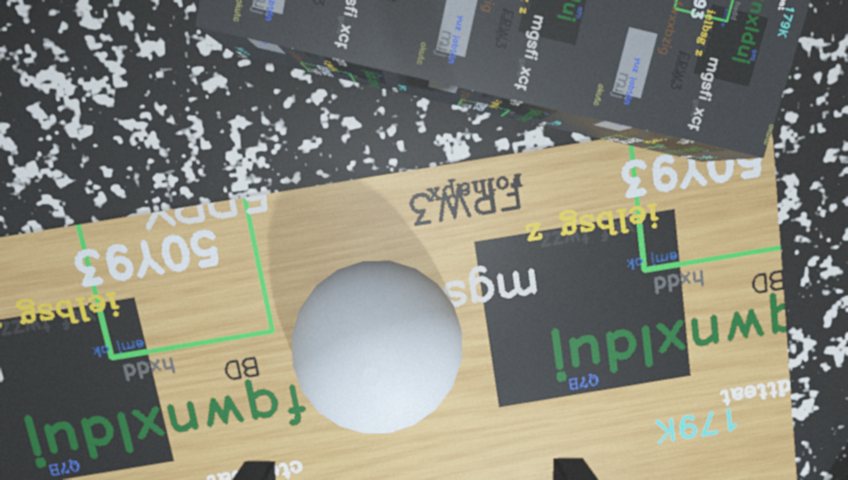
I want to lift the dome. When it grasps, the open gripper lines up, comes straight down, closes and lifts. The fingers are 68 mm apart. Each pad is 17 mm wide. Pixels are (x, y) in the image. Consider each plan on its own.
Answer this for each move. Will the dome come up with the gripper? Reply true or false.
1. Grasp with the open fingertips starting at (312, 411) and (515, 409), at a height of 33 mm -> false
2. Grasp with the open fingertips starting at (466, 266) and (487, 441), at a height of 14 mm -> false
